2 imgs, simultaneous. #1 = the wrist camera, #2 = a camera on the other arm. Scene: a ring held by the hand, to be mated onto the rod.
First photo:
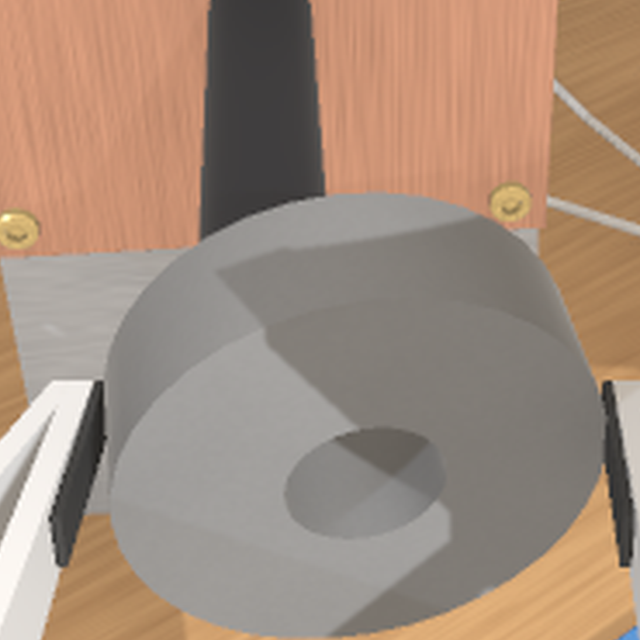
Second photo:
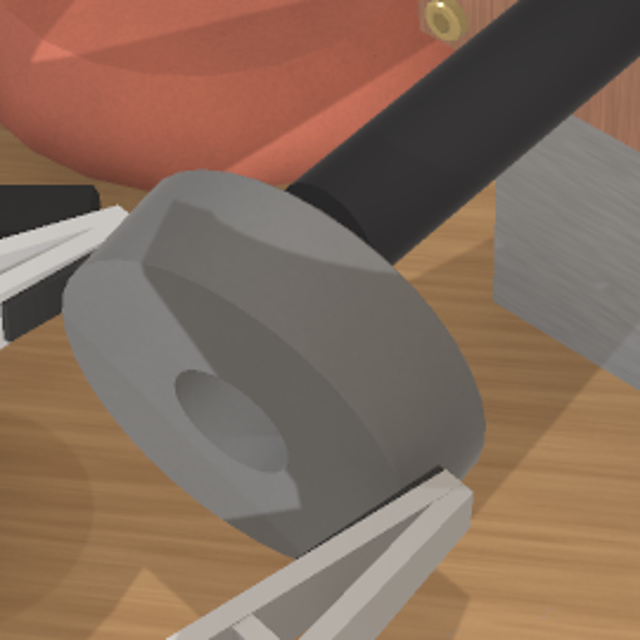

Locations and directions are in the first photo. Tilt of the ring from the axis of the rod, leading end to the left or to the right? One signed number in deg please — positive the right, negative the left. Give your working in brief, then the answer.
Leading end at (341, 373)
10 mm back along its center line: (359, 455)
If it were straight, that would be at (347, 449)
The difference has a component of 12.4 px to the right
At about 11.6 px/mm, that's 12.4 / 11.6 = 1.1 mm
Its tail end leans asin(1.1 / 10) = 6° that way, so its leading end points to the left
So: -6
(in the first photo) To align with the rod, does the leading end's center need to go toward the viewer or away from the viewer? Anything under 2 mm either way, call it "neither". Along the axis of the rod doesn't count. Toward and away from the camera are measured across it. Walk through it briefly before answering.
The first photo: leading end at (341, 373), rod at (265, 302)
The second photo: leading end at (310, 330), rod at (327, 237)
Let g be the gap along the axis, d the offset away from the first photo's camera, and s the offset to the right in the first photo
s ≈ 6.8 mm
In the first photo it looks 6.7 mm out along the axis: 0.61 g + 0.79 d - 0.03 s = 6.7
In the second photo it looks 7.2 mm out along the axis: 0.87 g + 0.42 d - 0.28 s = 7.2
Solving: g = 10.0 mm, d = 1.1 mm
So: neither
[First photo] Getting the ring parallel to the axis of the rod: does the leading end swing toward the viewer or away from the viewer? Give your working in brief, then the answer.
Leading end at (341, 373)
10 mm back along its center line: (359, 455)
If it were straight, that would be at (347, 449)
The difference has a component of 7.5 px away from the viewer
At about 8.52 px/mm, that's 7.5 / 8.52 = 0.9 mm
Its tail end leans asin(0.9 / 10) = 5° that way, so its leading end points toward the viewer
So: away
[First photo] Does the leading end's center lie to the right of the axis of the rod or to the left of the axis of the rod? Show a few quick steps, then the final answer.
Leading end at (341, 373), rod at (265, 302)
Gap along the axis ≈ 10.1 mm
Pushed straight on, it lands at (335, 306)
Its miss has a component of 70.4 px to the right
Scale that way ≈ 10.4 px/mm
Offset = 70.4 / 10.4 = 6.8 mm
So: right
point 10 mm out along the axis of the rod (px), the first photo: (266, 369)
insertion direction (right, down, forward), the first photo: [-0.10, -0.57, 0.82]
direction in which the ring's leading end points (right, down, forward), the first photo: [-0.21, -0.63, 0.75]
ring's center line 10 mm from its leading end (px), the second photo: (251, 398)
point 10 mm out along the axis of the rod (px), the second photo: (261, 291)
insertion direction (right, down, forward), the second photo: [0.70, -0.60, 0.40]
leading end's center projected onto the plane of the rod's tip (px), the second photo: (377, 274)
